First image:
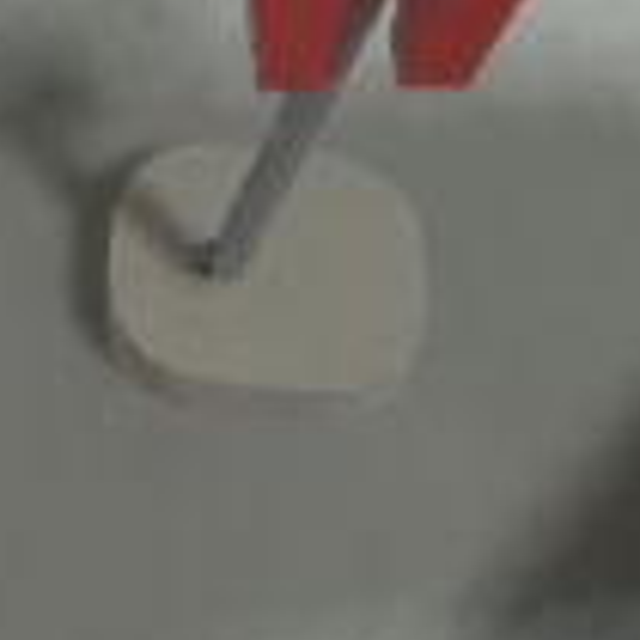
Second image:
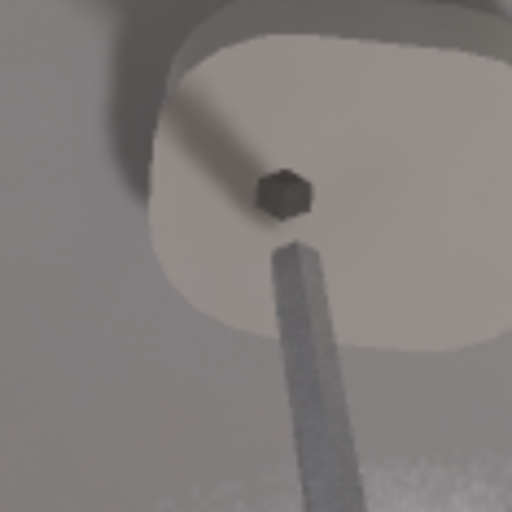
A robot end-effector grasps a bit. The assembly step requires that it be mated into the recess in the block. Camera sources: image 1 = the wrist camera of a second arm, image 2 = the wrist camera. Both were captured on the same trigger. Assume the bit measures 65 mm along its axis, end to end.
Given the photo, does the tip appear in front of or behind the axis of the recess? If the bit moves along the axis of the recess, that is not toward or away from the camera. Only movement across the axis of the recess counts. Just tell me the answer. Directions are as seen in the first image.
in front
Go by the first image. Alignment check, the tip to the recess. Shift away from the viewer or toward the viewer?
away
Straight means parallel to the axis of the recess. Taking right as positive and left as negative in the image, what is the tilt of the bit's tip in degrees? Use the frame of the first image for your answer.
-8°
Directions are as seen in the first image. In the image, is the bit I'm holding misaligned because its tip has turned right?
No
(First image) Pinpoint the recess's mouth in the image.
(209,258)
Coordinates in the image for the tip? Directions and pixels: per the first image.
(225,267)
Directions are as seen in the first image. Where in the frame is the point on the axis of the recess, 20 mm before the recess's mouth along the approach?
(228,150)
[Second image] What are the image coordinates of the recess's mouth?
(284,195)
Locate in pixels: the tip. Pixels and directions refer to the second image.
(294,259)
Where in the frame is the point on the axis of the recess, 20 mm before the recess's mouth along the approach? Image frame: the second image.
(267,364)
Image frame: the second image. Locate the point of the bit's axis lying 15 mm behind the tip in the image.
(316,392)
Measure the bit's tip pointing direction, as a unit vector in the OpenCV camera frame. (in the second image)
[-0.15, -0.43, 0.89]
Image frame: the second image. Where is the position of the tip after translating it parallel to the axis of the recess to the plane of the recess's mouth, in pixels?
(297,230)
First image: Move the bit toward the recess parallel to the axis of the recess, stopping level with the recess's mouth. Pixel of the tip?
(221,286)
